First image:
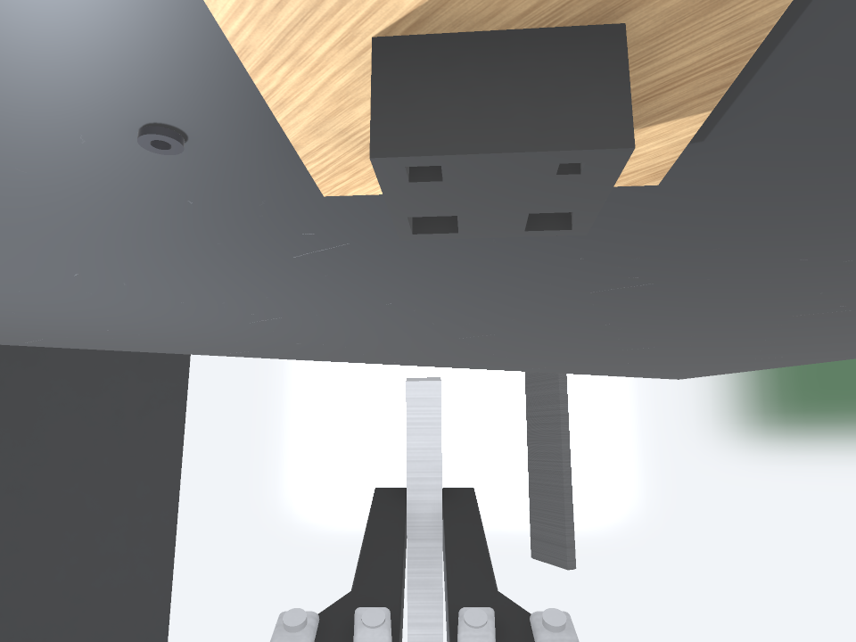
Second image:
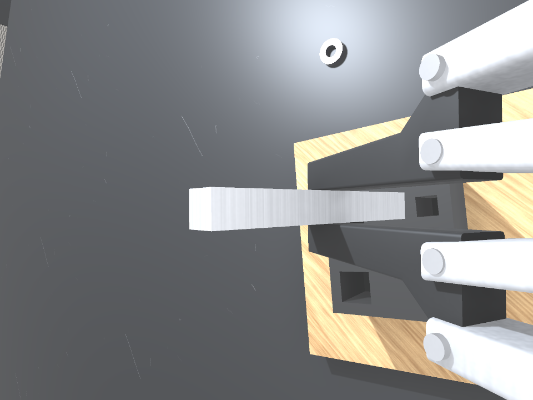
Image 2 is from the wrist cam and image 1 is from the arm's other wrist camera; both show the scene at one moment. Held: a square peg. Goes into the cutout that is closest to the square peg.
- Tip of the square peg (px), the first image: (423, 379)
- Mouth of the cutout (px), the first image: (424, 174)
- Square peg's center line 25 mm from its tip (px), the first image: (424, 471)
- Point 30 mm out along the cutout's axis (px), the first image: (424, 272)
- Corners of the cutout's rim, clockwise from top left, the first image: (405, 166), (441, 165), (442, 181), (409, 182)
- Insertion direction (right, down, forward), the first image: [0.00, -0.98, 0.20]
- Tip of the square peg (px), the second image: (392, 205)
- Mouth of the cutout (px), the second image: (426, 206)
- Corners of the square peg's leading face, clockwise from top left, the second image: (380, 193), (404, 192), (404, 218), (381, 218)
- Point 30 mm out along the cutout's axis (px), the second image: (409, 206)
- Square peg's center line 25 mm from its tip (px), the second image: (351, 206)
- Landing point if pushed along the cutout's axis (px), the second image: (433, 205)
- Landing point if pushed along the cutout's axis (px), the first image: (423, 169)

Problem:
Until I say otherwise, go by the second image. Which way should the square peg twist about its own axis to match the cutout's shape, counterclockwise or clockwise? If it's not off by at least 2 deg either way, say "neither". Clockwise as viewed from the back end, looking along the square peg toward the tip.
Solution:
Counterclockwise

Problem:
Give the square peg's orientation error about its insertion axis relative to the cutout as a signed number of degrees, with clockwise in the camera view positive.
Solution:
5°

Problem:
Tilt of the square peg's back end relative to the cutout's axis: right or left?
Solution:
Left

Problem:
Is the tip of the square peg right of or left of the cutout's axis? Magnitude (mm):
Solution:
3.0 mm right

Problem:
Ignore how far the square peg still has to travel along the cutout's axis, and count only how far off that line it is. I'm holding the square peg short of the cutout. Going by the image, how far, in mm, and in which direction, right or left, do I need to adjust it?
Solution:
3.0 mm, left
